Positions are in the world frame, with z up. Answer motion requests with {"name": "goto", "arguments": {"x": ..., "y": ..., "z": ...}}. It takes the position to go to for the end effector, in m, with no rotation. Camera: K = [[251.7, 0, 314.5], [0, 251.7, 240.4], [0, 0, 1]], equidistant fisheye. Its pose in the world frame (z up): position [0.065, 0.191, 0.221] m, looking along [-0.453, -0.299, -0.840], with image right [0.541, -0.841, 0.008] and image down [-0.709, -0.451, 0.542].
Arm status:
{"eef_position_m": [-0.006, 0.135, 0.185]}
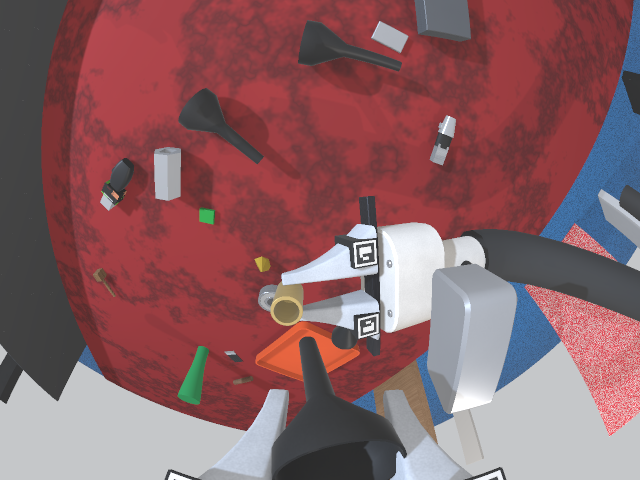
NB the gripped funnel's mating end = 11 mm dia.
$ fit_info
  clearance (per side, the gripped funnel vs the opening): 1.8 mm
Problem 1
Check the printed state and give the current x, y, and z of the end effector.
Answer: [-0.006, 0.135, 0.185]

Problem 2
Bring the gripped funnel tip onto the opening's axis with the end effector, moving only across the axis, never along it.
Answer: {"name": "goto", "arguments": {"x": -0.005, "y": 0.149, "z": 0.181}}
